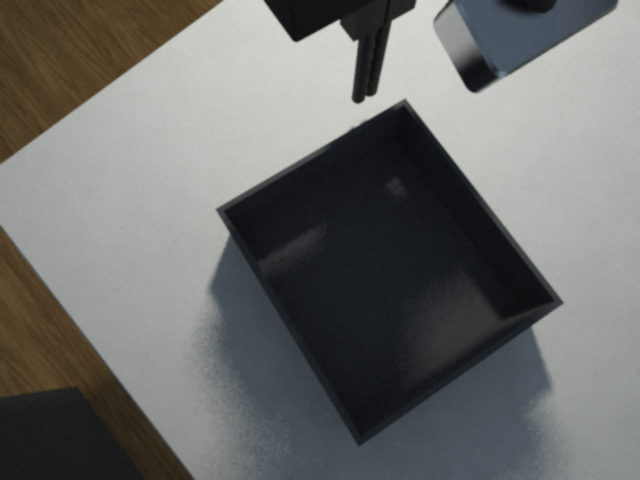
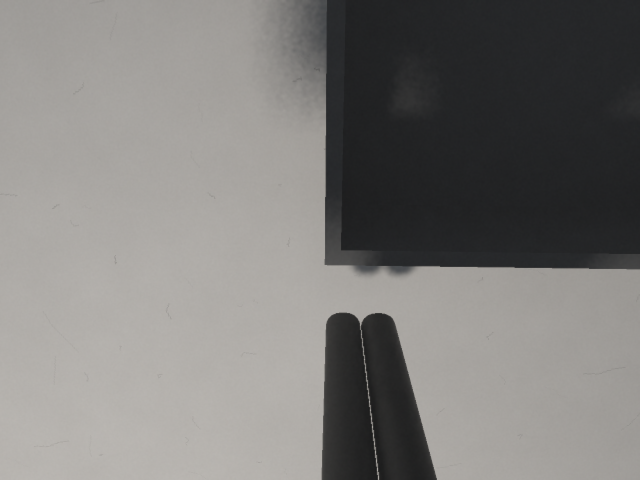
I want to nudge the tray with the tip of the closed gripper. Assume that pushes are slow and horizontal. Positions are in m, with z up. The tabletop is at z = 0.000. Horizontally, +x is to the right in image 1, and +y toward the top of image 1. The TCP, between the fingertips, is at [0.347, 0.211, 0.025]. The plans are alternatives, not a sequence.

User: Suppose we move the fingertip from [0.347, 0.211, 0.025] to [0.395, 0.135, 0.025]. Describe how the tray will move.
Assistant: It slides, and turns clockwise by about 20° (seen from above).

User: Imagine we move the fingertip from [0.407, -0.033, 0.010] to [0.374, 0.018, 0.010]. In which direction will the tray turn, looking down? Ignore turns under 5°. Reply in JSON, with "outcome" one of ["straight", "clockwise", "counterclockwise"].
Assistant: {"outcome": "straight"}

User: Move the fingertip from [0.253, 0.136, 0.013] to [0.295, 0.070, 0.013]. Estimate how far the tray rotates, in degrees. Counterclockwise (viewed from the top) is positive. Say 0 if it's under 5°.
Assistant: 18

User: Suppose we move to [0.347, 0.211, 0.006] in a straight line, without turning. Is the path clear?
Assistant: Yes.

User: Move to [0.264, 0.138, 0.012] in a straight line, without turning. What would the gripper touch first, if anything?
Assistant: Nothing

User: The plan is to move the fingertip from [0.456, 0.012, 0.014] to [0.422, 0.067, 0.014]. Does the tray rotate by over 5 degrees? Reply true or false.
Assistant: true

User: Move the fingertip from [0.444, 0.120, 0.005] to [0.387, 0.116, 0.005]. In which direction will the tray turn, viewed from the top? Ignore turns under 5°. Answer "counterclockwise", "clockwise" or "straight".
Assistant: counterclockwise

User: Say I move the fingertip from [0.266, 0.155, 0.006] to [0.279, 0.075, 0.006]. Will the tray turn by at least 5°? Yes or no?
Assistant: Yes

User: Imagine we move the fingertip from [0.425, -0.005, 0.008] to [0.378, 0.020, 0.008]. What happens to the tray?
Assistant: It slides, and turns clockwise by about 5° (seen from above).

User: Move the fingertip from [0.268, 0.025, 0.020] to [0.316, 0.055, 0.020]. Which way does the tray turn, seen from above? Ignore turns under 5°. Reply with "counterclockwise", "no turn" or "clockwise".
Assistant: no turn

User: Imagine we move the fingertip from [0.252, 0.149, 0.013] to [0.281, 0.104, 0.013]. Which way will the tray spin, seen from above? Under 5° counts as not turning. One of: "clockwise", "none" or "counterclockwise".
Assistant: counterclockwise

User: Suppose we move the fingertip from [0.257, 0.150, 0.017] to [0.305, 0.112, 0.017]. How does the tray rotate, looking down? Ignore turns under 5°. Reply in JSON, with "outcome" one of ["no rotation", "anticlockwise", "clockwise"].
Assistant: {"outcome": "no rotation"}
